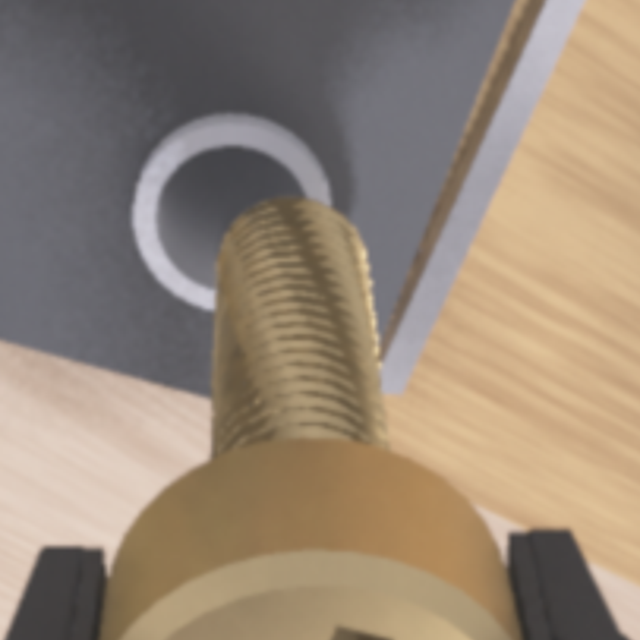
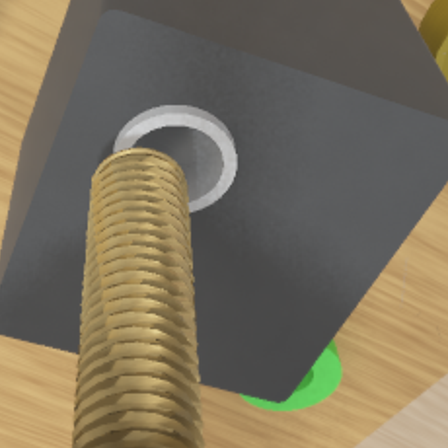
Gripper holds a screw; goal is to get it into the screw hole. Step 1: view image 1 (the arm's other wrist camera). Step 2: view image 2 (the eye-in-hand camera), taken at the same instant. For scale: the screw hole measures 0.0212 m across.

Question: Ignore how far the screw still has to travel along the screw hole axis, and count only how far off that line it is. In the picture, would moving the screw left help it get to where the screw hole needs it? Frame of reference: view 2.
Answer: No
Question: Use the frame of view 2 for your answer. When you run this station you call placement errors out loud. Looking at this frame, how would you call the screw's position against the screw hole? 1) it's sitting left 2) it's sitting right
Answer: 1
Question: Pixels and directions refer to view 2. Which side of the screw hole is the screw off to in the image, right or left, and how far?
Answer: Left, 8 mm
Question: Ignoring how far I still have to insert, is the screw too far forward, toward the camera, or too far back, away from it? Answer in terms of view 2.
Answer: It's too far forward.
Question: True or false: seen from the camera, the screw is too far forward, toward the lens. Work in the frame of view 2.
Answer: True
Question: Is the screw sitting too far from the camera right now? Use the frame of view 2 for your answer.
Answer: No
